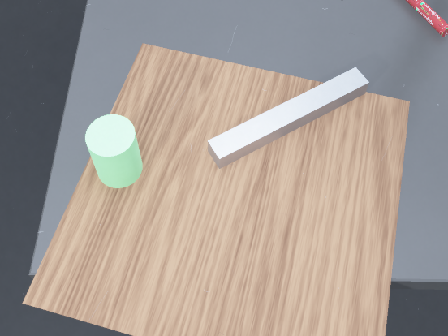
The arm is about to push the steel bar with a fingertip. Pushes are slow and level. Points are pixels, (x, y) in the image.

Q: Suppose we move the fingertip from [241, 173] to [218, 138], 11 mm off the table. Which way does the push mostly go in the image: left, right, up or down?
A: up

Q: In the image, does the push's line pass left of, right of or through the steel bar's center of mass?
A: Left of it

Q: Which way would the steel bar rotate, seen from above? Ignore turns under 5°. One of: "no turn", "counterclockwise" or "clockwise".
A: clockwise
